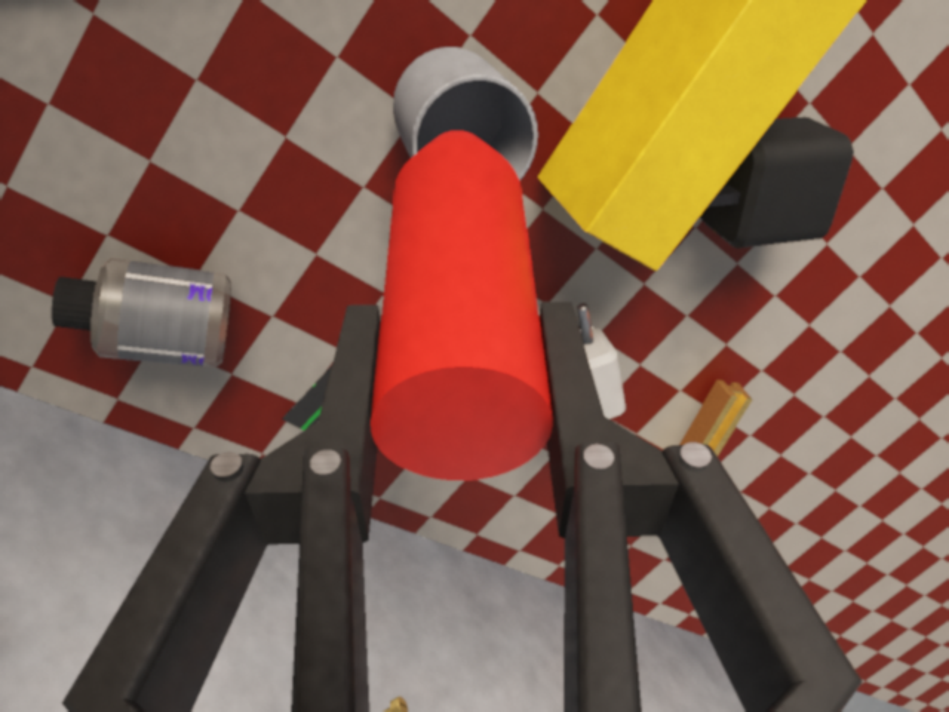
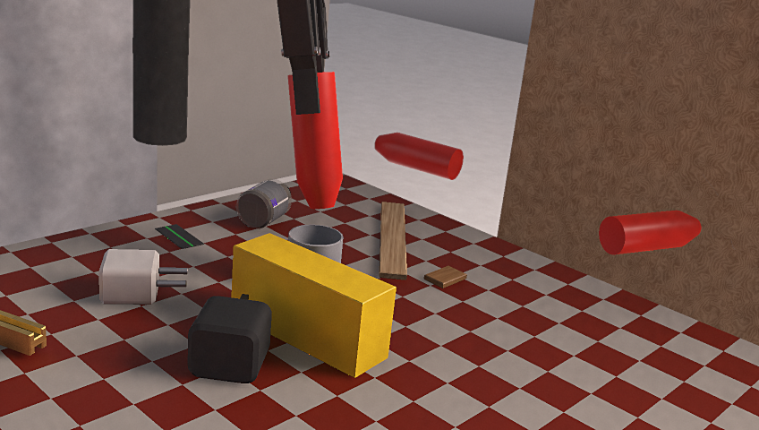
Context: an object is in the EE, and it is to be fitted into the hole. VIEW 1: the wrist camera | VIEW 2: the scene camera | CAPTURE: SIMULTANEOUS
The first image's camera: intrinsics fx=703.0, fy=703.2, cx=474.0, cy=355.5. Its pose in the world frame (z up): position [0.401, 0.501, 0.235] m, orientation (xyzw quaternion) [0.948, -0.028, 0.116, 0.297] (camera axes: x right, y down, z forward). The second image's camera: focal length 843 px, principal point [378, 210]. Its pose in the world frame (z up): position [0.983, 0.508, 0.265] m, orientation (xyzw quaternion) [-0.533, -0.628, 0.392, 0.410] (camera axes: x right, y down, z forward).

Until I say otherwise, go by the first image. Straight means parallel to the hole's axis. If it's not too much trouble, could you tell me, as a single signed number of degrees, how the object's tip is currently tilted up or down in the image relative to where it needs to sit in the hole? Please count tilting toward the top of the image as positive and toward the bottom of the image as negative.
+11°
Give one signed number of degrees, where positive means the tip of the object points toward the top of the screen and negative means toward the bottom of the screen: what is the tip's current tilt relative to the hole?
11
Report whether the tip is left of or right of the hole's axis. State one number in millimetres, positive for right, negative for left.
-9.4
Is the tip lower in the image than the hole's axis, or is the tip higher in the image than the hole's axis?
higher
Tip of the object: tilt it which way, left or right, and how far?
12° to the left
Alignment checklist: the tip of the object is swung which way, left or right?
right
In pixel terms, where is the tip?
[457, 160]
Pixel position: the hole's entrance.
[475, 143]
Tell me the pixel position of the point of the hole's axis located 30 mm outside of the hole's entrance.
[503, 179]
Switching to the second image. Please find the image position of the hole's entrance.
[316, 234]
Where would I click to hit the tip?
[322, 207]
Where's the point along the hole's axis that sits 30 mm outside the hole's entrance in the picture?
[319, 194]
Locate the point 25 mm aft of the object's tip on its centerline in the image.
[319, 171]
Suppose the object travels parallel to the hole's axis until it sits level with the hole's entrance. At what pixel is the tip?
[320, 230]
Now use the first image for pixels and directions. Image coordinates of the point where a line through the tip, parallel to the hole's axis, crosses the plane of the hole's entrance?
[444, 140]
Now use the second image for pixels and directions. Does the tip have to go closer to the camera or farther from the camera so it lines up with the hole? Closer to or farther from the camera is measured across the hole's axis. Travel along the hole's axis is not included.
closer
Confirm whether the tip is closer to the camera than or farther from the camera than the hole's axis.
farther
